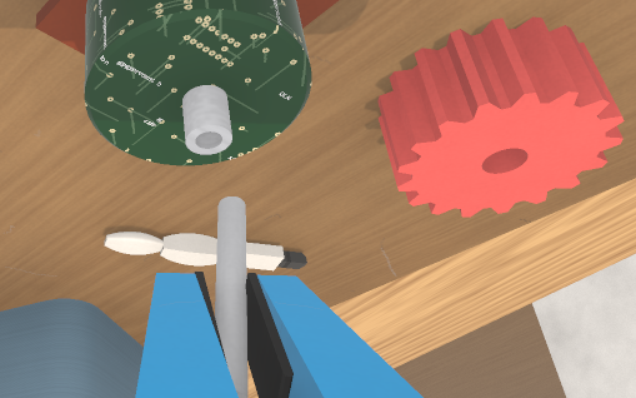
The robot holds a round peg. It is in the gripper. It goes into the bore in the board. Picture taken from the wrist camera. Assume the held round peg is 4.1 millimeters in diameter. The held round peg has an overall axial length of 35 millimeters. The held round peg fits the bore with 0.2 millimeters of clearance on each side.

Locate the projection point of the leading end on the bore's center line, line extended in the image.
(216, 212)
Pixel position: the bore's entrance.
(208, 140)
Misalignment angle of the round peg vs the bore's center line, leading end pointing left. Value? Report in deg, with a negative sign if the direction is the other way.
-5
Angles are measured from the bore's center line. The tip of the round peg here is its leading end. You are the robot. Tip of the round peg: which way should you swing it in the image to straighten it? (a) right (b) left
b
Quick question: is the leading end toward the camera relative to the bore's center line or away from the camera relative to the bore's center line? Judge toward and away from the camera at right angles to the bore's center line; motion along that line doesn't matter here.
toward
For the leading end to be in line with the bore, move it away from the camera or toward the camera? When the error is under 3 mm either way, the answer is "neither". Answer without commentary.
neither
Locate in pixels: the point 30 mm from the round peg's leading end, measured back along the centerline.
(230, 363)
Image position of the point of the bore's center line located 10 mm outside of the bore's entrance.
(214, 189)
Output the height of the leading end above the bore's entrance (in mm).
14.5 mm
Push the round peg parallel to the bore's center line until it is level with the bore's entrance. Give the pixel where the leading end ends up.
(223, 133)
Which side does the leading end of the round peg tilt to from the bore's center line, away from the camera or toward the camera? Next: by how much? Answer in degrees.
away, 17°
